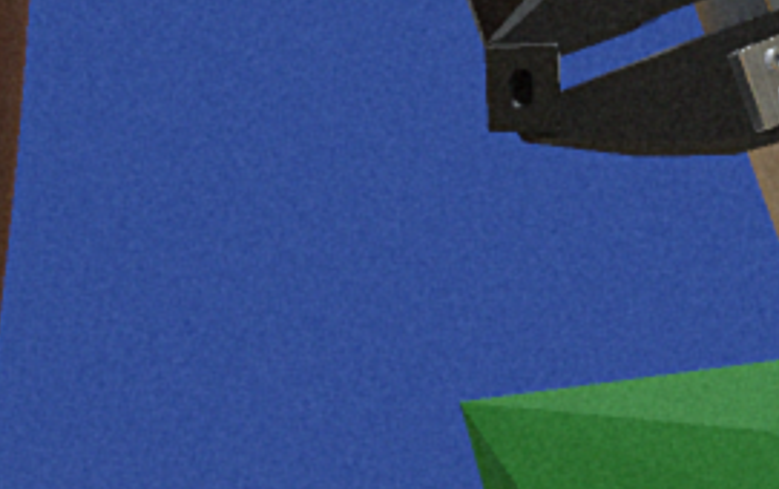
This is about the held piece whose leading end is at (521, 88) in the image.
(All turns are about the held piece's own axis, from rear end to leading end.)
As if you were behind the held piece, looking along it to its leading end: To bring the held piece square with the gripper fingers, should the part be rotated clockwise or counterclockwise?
Clockwise
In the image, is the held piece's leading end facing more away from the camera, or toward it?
Toward
